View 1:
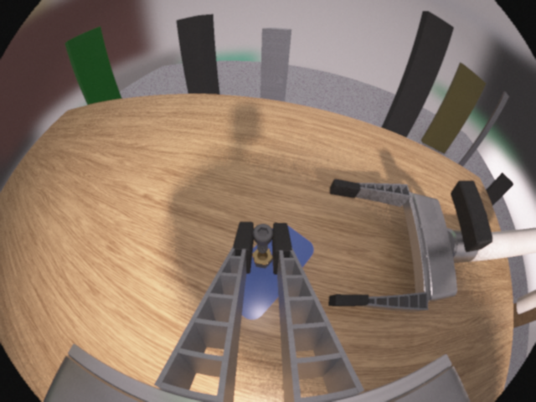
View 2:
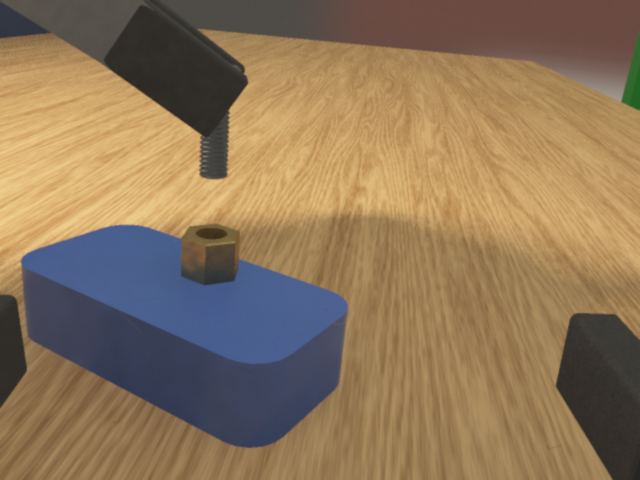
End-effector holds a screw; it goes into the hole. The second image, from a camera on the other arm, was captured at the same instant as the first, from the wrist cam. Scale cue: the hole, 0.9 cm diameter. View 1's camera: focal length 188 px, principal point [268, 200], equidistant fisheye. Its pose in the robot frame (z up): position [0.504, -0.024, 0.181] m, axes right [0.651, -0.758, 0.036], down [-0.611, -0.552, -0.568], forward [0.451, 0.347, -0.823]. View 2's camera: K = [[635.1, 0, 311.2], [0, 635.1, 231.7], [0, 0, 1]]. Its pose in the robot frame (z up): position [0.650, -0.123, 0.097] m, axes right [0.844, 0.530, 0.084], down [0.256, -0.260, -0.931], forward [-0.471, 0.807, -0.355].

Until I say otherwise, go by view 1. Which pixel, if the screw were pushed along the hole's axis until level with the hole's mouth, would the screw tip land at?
[262, 255]
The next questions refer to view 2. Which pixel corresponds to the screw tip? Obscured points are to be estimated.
[213, 175]
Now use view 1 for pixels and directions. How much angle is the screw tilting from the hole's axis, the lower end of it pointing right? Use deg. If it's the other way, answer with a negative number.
0
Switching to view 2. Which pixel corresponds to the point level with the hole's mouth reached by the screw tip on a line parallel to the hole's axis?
[211, 233]
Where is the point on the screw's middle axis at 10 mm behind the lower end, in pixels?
[214, 139]
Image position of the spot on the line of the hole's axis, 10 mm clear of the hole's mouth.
[212, 199]
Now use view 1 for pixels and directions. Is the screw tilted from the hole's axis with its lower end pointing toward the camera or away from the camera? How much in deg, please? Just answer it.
0 degrees
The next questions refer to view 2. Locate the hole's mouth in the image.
[211, 233]
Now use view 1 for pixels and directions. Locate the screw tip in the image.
[262, 248]
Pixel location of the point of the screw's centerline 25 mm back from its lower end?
[263, 235]
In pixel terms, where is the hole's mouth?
[262, 255]
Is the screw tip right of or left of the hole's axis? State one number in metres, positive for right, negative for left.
0.000
